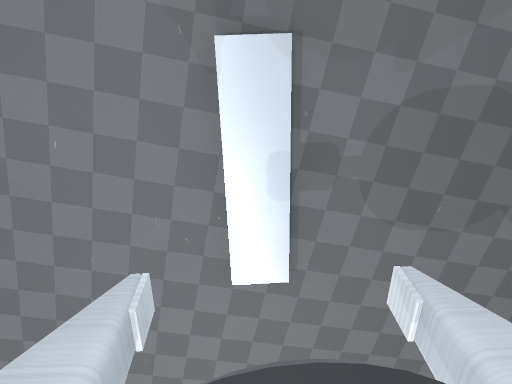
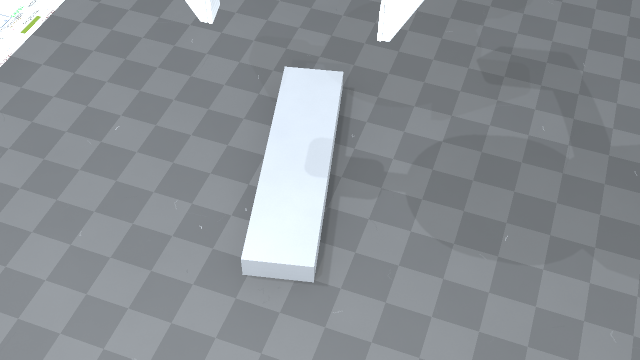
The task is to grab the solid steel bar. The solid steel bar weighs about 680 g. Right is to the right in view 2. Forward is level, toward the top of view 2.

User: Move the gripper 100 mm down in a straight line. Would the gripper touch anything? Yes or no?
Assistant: No
